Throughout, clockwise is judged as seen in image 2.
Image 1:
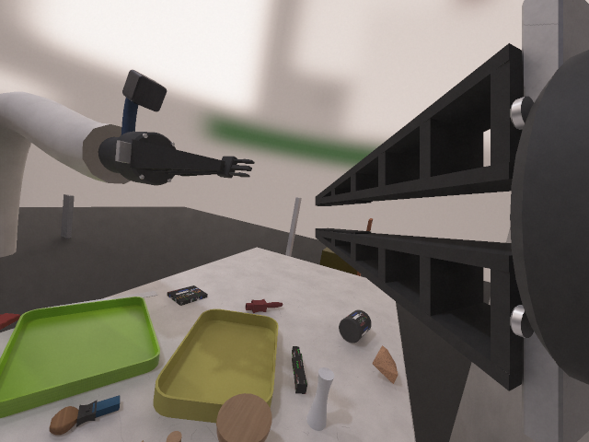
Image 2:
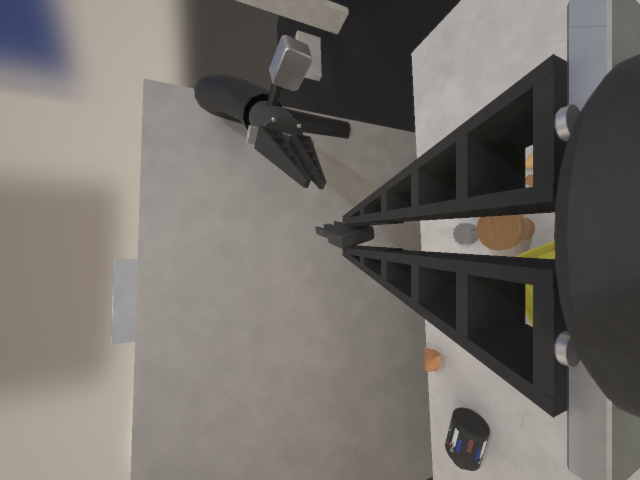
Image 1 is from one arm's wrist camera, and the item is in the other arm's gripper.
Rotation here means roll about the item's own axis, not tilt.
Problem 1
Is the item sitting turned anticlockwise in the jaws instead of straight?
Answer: Yes
